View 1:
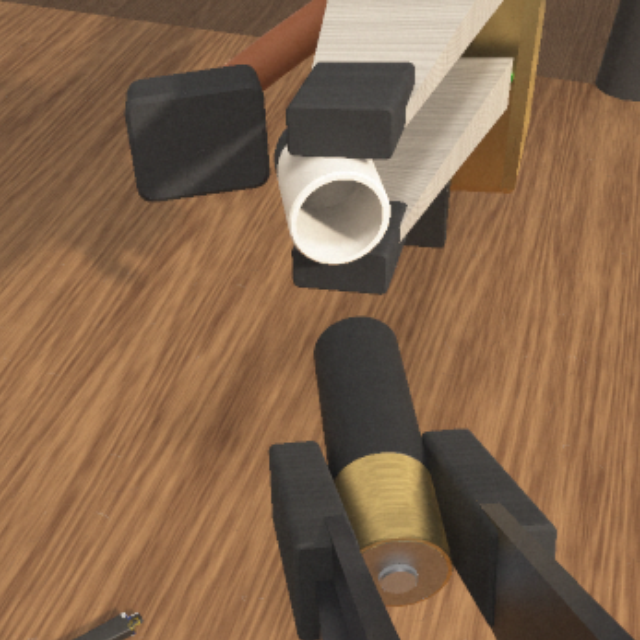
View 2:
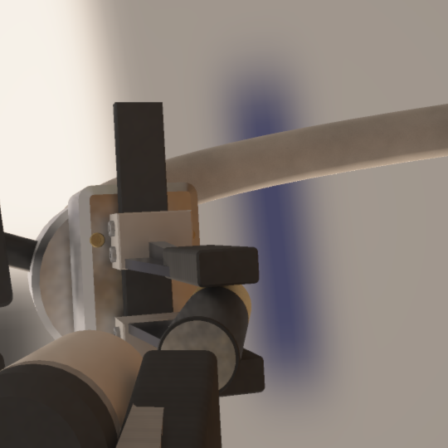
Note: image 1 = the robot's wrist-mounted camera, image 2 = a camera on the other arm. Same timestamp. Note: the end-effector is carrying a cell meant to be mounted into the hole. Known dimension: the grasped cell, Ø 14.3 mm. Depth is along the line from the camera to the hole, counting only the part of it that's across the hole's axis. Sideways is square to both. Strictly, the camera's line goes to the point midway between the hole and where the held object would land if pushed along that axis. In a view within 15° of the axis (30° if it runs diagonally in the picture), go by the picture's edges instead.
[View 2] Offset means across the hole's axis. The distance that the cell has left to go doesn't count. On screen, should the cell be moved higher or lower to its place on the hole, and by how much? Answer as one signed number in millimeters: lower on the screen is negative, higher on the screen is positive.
-0.9 mm

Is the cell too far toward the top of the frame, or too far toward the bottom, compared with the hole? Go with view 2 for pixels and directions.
Too far toward the top

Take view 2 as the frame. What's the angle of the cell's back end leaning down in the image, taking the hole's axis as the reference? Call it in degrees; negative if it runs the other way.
-3

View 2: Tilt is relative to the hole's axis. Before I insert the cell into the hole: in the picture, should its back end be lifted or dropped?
Dropped
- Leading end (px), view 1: (355, 350)
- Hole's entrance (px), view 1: (339, 220)
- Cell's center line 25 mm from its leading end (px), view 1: (373, 447)
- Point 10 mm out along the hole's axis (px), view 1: (348, 248)
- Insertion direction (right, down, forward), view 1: [-0.02, -0.67, 0.74]
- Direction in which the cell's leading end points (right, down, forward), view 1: [0.03, -0.68, 0.73]
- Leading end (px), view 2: (197, 358)
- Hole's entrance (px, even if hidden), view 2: (91, 394)
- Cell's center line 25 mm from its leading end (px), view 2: (211, 327)
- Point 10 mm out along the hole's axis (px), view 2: (108, 378)
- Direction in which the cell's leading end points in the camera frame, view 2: [-0.10, 0.06, -0.99]
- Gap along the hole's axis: 2.28 cm
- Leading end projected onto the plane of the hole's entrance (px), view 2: (179, 390)
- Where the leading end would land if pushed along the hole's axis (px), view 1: (335, 280)
